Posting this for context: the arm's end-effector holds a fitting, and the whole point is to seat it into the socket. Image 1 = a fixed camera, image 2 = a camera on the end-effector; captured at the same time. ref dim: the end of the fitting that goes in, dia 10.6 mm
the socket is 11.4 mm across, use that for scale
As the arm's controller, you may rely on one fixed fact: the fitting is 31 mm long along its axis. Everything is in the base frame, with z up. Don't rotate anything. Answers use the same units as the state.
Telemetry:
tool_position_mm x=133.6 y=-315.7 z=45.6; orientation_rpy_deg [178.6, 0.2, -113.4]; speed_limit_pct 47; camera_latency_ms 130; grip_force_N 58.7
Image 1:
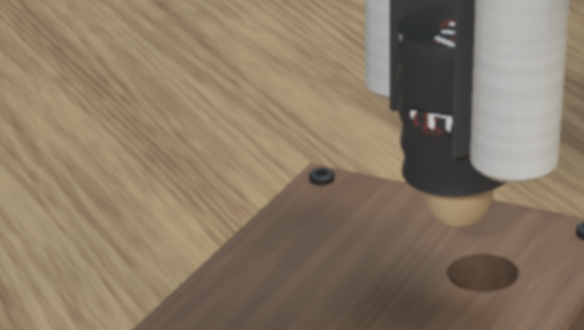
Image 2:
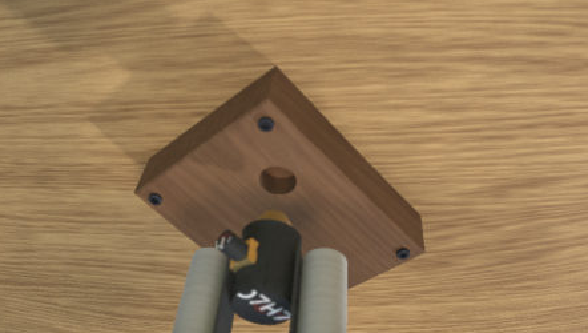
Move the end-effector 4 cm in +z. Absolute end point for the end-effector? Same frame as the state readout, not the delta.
x=133.6 y=-315.7 z=85.6
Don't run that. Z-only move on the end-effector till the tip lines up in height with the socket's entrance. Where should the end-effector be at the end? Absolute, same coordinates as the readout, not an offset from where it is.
x=133.6 y=-315.7 z=33.6
